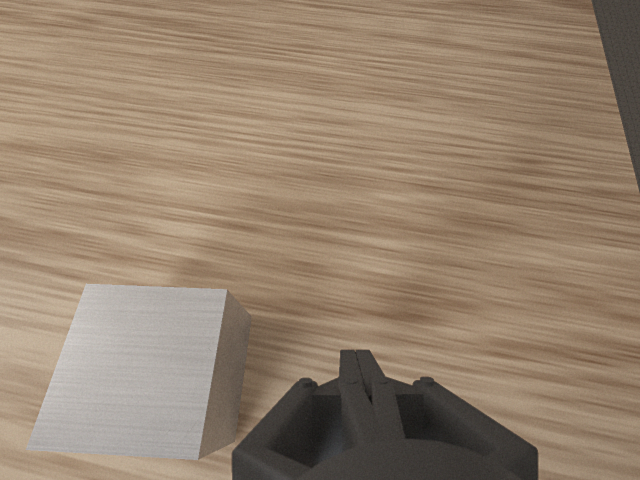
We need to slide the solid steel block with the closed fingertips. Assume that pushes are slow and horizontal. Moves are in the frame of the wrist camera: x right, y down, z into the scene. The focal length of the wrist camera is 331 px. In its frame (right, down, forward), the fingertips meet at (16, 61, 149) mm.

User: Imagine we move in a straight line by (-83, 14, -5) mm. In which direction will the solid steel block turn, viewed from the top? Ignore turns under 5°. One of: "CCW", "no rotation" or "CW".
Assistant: CW

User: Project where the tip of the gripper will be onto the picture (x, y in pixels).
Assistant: (165, 412)

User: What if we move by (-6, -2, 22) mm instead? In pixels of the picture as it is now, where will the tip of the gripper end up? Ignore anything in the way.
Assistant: (338, 353)

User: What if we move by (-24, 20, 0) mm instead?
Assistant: (300, 419)

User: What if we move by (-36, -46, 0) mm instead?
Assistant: (274, 274)
